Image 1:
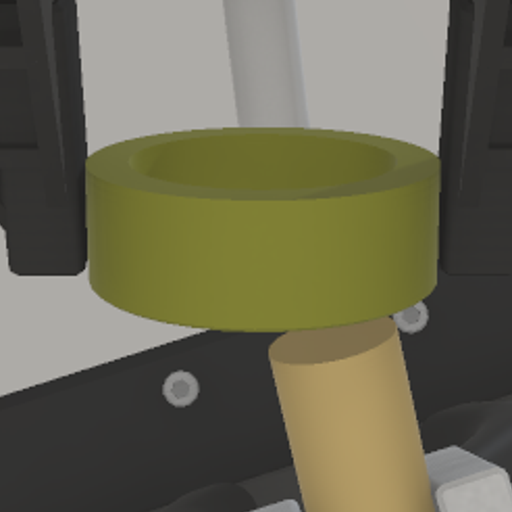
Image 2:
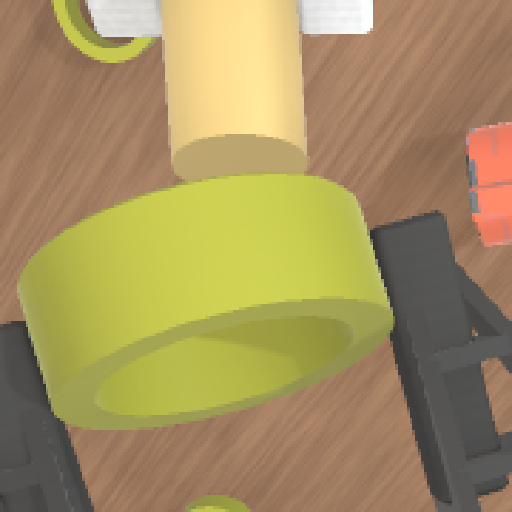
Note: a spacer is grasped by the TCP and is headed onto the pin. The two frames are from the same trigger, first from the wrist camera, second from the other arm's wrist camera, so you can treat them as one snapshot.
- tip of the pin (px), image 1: (332, 338)
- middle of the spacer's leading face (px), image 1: (263, 276)
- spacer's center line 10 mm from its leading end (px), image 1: (263, 161)
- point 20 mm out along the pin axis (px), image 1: (282, 116)
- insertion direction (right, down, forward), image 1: [0.22, 0.95, 0.22]
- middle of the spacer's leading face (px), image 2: (192, 254)
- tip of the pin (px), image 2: (240, 164)
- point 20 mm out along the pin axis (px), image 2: (256, 398)
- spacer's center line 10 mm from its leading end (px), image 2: (226, 367)
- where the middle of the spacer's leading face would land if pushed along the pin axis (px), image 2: (186, 171)
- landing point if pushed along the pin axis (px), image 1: (281, 353)
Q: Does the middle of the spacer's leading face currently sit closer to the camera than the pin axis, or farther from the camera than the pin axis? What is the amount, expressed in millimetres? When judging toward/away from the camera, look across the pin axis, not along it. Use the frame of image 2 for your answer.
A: farther, 1.4 mm
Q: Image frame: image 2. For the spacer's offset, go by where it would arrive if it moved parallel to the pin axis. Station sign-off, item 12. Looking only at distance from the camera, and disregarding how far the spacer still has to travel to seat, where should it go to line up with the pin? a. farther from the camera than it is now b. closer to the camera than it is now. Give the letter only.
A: b
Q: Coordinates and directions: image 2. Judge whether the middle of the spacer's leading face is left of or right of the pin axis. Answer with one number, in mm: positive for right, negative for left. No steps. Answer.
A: -4.5
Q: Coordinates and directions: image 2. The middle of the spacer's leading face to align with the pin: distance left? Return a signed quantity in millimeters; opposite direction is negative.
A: -4.5
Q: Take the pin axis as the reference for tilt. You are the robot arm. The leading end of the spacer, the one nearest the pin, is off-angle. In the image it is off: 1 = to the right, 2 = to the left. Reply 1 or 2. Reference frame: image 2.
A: 2
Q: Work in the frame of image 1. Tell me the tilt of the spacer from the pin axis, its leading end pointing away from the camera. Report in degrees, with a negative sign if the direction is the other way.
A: 1
